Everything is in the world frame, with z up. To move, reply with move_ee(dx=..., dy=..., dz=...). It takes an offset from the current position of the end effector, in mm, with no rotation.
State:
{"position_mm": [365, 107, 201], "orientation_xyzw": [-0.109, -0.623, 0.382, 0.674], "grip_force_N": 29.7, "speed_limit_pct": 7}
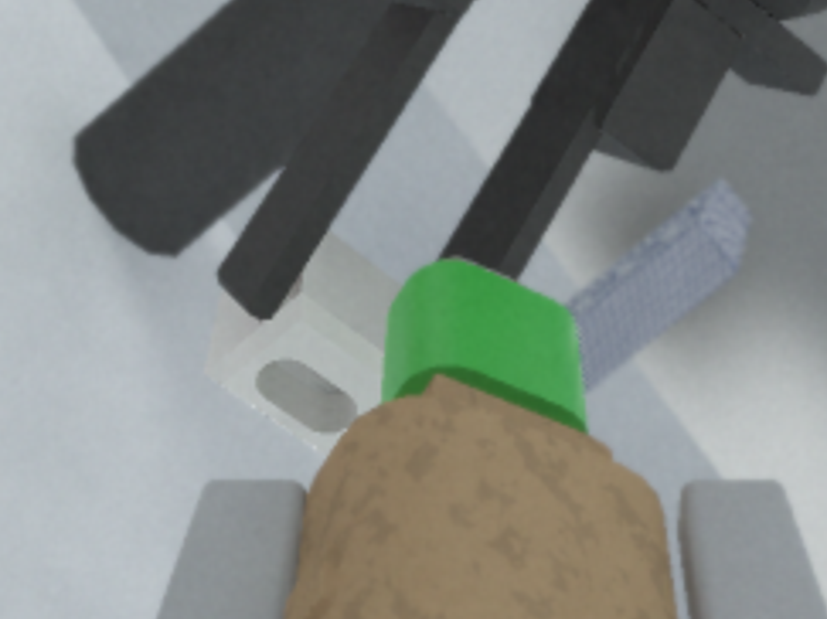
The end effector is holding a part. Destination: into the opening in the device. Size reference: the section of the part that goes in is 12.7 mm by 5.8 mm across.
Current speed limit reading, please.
7%
